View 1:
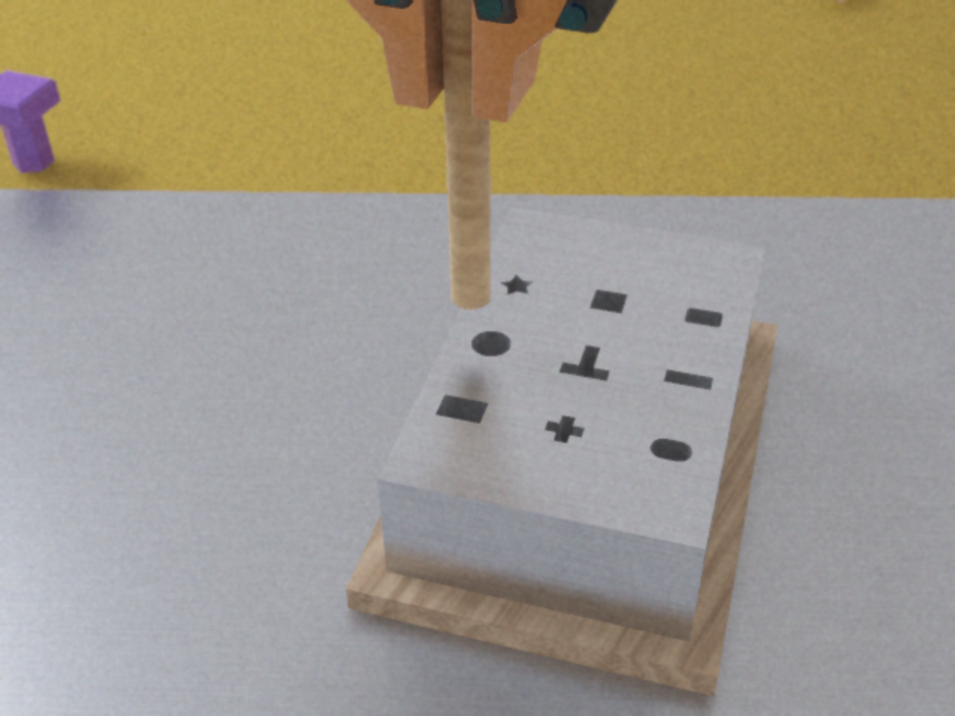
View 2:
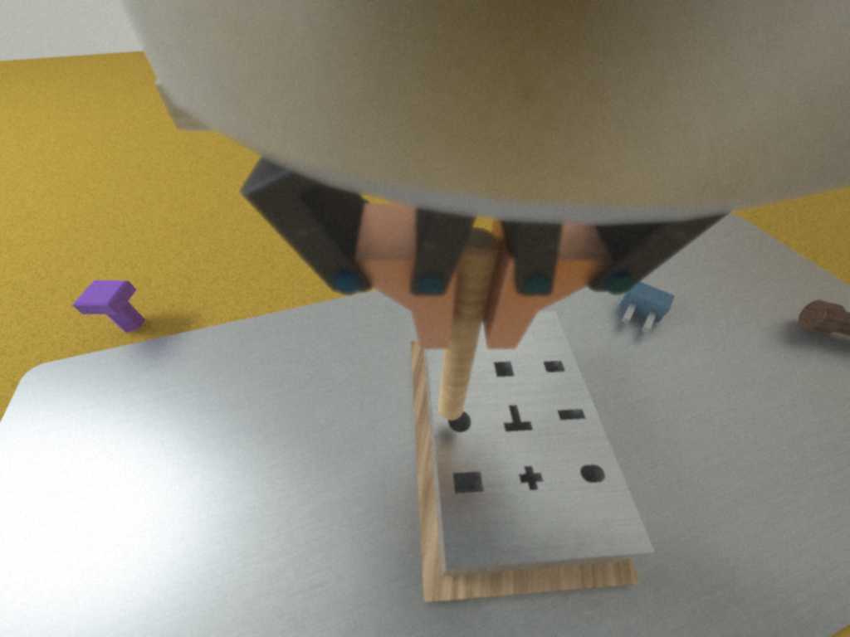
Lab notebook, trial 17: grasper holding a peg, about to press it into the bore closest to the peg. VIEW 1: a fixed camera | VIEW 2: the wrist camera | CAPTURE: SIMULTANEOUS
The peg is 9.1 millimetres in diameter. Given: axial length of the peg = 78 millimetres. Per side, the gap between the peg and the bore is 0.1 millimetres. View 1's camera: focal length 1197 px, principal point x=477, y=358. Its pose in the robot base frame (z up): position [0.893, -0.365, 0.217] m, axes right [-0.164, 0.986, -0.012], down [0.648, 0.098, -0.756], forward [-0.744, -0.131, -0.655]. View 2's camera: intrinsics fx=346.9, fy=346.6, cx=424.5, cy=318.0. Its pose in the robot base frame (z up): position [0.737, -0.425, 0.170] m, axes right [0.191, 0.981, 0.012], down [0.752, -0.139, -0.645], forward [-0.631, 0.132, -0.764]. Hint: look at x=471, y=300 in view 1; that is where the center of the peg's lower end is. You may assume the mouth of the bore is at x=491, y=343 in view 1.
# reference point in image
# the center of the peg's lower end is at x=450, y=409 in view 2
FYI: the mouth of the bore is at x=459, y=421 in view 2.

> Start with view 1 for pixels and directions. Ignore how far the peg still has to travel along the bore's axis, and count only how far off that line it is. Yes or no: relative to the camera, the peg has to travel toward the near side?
Yes
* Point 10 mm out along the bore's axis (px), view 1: x=491, y=310
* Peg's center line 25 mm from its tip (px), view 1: x=469, y=208
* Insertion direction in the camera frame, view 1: [0.01, 0.76, 0.66]
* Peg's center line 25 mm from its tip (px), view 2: x=456, y=374
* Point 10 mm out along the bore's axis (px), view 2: x=461, y=410
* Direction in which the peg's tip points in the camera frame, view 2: [-0.01, 0.64, 0.76]
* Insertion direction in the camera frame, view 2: [-0.01, 0.64, 0.76]
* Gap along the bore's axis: 12 mm
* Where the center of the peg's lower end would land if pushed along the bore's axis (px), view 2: x=448, y=423
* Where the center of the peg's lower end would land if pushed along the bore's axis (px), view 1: x=472, y=341
